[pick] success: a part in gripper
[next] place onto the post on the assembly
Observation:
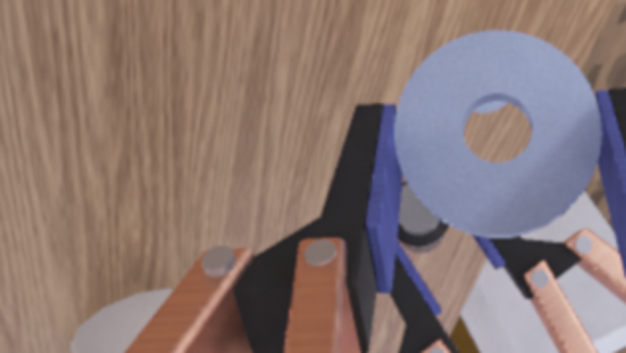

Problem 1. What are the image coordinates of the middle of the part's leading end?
(497, 134)

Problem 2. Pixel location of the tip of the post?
(418, 206)

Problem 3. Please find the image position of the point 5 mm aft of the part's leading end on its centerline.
(497, 128)

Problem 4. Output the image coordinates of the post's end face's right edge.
(443, 206)

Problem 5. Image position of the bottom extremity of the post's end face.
(417, 231)

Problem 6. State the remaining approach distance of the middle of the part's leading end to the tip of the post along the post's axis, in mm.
Hard to tell from nearly end-on: about 50 to 72 mm. A side view would help.

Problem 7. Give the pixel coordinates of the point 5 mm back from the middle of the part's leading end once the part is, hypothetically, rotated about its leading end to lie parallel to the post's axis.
(500, 129)

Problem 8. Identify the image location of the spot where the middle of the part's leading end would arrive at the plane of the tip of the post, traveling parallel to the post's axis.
(478, 170)

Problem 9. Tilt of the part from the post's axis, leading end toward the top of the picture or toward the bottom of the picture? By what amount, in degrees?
Down, 4 deg

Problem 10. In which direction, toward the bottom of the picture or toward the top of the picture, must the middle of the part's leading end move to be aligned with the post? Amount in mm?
Down, 9.3 mm

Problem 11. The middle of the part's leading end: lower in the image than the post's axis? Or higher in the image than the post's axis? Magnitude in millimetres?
Higher, 9.3 mm
